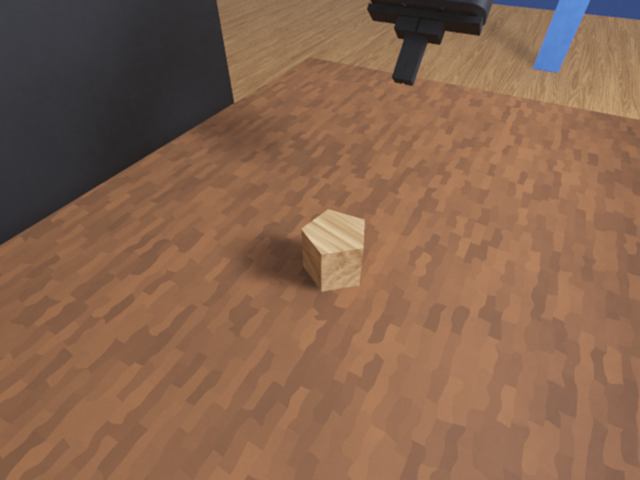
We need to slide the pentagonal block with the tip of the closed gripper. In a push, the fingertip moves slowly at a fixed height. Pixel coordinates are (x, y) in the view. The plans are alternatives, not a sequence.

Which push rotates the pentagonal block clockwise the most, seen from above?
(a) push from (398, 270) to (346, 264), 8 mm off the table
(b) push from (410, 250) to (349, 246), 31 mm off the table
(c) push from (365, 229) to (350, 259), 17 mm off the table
(c)
